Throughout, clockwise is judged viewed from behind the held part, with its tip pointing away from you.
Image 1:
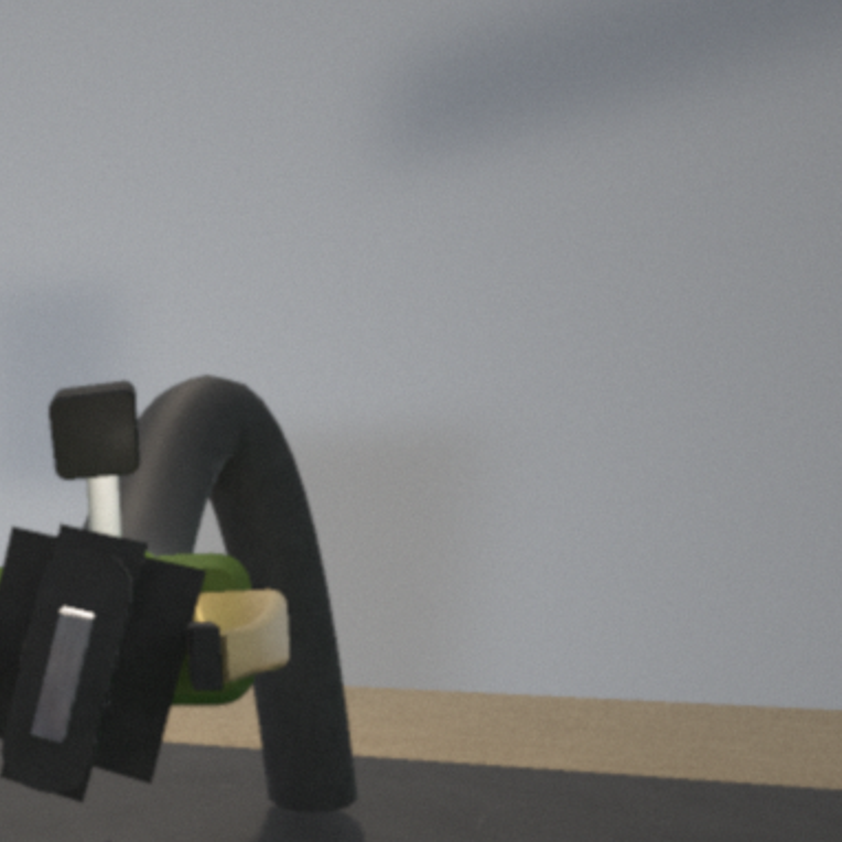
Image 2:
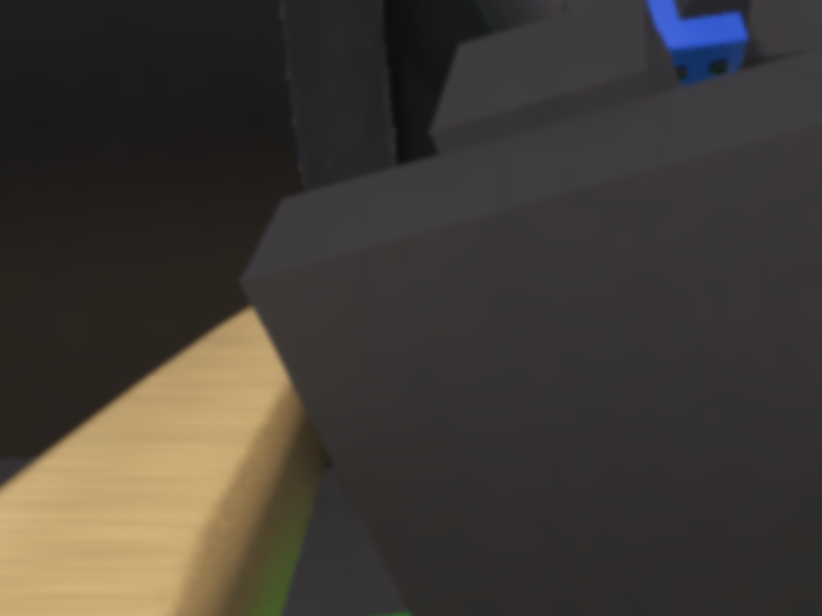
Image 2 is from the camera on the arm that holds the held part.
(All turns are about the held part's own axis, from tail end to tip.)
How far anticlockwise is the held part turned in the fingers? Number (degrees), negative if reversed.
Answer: 17
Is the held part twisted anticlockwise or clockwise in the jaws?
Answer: anticlockwise
